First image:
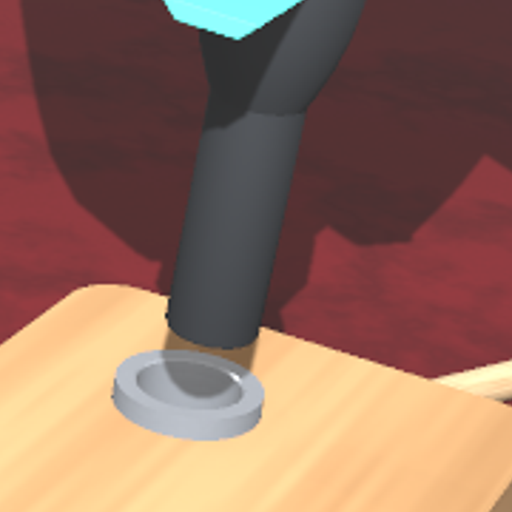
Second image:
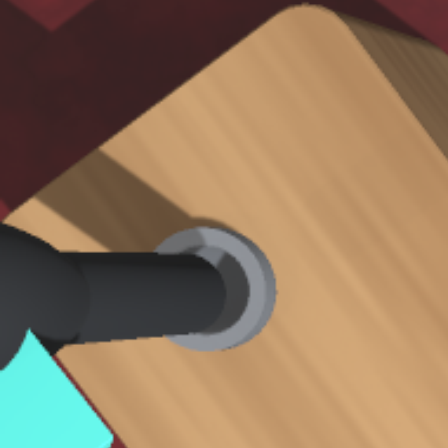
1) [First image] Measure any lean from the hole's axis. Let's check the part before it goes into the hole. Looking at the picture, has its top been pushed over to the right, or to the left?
Right
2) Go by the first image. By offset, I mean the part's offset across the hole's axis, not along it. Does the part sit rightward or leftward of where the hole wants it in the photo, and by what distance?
Rightward, 1.0 mm
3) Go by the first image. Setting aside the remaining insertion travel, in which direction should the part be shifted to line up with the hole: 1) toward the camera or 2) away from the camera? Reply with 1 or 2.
2
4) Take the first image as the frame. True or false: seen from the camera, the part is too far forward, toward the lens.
True
